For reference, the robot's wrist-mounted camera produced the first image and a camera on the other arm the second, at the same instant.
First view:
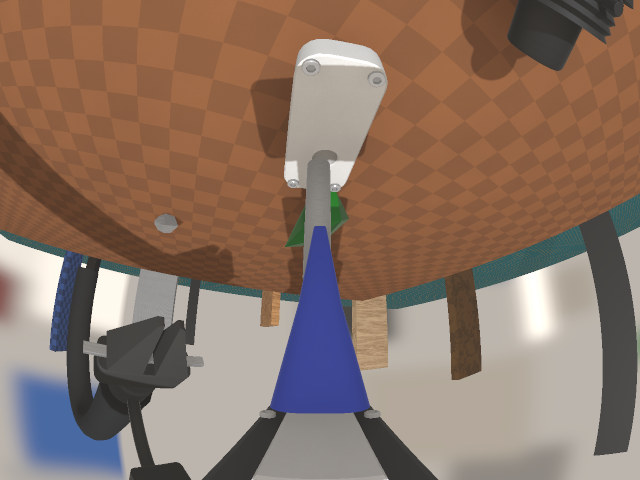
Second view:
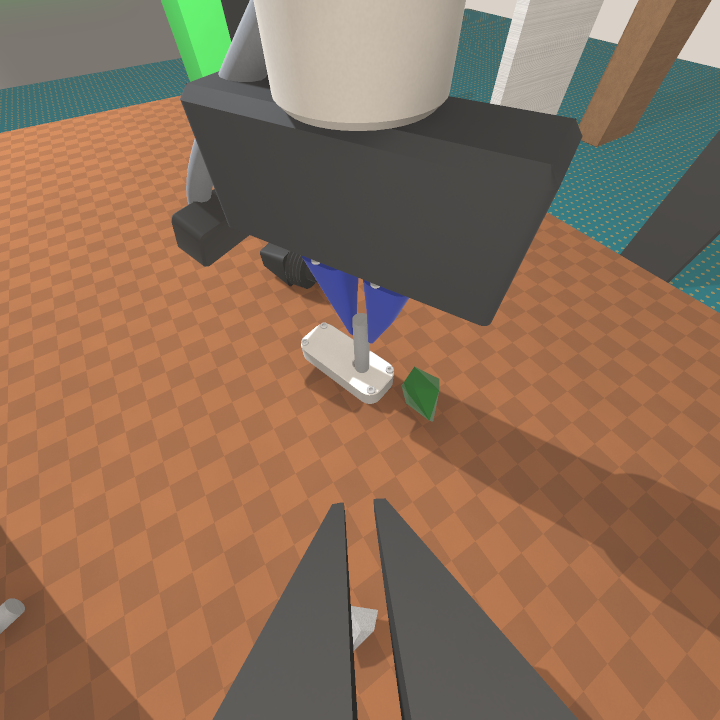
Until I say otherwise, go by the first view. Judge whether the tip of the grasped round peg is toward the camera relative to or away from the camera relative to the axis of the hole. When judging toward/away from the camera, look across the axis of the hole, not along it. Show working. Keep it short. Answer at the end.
The first view: tip at (318, 165), hole at (325, 158)
The second view: tip at (362, 366), hole at (360, 363)
Let g be the gap along the axis, d the offset away from the first view's camera, and s the offset to the right in the first view
s ≈ -3.2 mm
In the first view it looks 3.5 mm out along the axis: 0.75 g + 0.66 d + 0.01 s = 3.5
In the second view it looks -3.1 mm out along the axis: 0.55 g - 0.44 d + 0.71 s = -3.1
Solving: g = 1.5 mm, d = 3.7 mm
Answer: away
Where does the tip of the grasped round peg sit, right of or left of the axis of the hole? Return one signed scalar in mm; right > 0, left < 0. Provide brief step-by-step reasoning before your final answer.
Tip at (318, 165), hole at (325, 158)
Gap along the axis ≈ 1.4 mm
Pushed straight in, it lands at (318, 163)
Its miss has a component of 6.5 px left
Scale that way ≈ 2.05 px/mm
Offset = 6.5 / 2.05 = 3.2 mm
Answer: -3.2
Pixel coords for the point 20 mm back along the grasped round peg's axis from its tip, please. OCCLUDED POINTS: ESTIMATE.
(318, 200)
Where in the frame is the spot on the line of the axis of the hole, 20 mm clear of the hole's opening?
(325, 192)
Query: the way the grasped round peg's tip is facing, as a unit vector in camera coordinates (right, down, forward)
[0.01, -0.92, 0.39]
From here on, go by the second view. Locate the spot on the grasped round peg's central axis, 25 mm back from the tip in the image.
(361, 348)
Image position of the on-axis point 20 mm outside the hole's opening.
(359, 348)
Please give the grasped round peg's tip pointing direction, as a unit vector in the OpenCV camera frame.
[0.02, 0.56, 0.83]
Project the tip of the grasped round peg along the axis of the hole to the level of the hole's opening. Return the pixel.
(362, 367)
